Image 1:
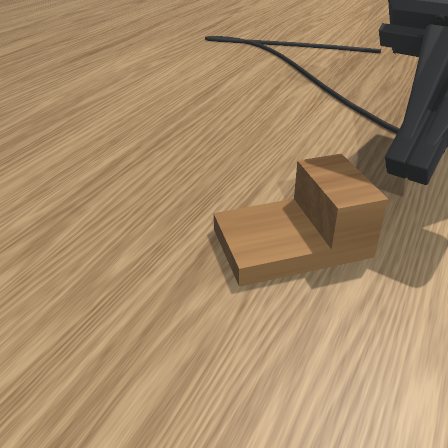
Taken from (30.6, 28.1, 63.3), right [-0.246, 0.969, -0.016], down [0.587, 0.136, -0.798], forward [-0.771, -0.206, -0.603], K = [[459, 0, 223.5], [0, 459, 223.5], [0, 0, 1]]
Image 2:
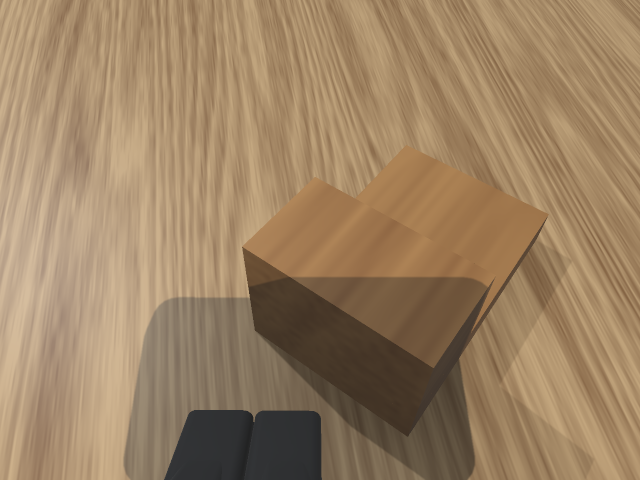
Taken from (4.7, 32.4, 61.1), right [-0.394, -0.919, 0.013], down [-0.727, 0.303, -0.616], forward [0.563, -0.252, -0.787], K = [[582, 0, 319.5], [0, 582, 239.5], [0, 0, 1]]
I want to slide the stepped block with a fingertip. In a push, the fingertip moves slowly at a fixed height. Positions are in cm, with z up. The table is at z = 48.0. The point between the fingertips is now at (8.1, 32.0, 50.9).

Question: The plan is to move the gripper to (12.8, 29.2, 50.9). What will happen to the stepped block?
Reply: It slides, and turns clockwise by about 30° (seen from above).

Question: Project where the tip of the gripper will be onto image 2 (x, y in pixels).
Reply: (300, 215)

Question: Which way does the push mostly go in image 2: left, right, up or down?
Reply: up

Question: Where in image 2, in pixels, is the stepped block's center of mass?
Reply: (390, 278)

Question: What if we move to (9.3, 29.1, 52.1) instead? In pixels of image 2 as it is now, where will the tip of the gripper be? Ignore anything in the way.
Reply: (378, 305)

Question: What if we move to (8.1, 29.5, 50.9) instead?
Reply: (384, 401)
